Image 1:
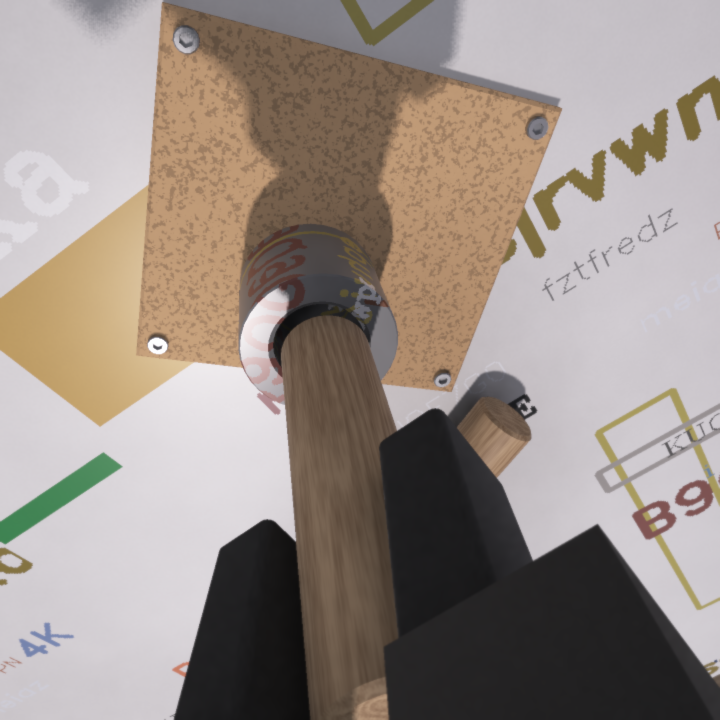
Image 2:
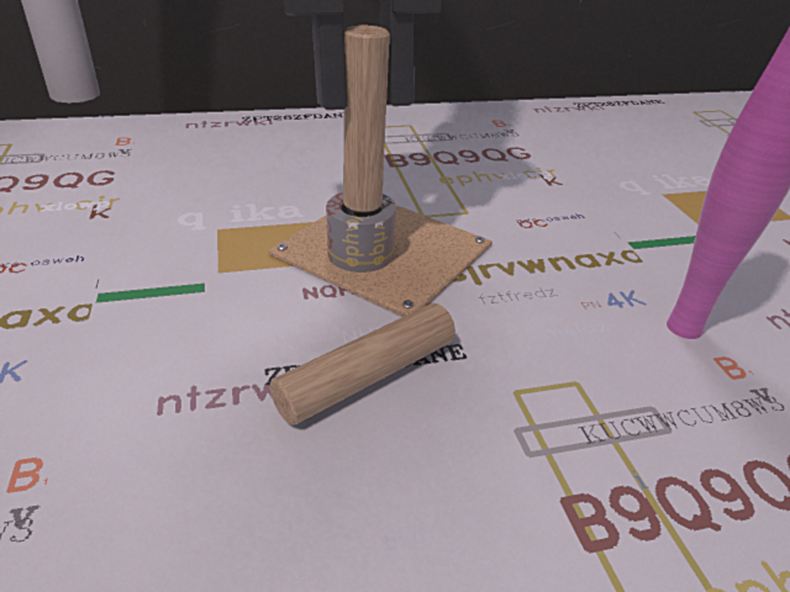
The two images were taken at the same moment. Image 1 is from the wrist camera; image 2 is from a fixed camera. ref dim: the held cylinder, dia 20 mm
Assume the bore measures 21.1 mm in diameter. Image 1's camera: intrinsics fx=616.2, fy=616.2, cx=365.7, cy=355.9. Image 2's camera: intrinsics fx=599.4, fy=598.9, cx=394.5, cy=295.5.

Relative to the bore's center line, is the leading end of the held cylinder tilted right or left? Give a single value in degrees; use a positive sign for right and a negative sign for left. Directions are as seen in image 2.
0

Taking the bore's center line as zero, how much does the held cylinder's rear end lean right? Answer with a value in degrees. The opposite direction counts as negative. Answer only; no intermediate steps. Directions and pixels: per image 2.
0

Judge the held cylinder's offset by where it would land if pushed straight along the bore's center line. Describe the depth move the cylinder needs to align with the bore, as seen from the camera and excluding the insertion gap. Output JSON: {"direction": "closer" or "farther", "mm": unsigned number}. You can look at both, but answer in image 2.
{"direction": "farther", "mm": 1}

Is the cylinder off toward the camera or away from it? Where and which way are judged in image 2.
toward

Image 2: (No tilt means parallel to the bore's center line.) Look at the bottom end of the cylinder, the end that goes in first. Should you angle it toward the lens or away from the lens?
away

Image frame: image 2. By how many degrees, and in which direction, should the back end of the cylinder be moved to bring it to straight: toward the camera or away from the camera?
2°, toward the camera
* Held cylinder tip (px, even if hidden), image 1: (325, 352)
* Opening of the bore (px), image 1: (320, 347)
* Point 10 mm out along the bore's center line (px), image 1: (324, 372)
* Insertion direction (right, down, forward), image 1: [-0.16, -0.54, 0.83]
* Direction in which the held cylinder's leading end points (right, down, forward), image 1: [-0.16, -0.51, 0.84]
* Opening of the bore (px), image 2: (361, 205)
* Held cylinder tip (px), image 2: (362, 203)
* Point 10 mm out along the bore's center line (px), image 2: (361, 188)
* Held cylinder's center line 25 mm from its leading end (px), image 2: (363, 158)
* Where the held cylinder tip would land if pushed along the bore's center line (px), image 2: (362, 206)
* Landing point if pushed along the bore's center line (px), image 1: (324, 348)
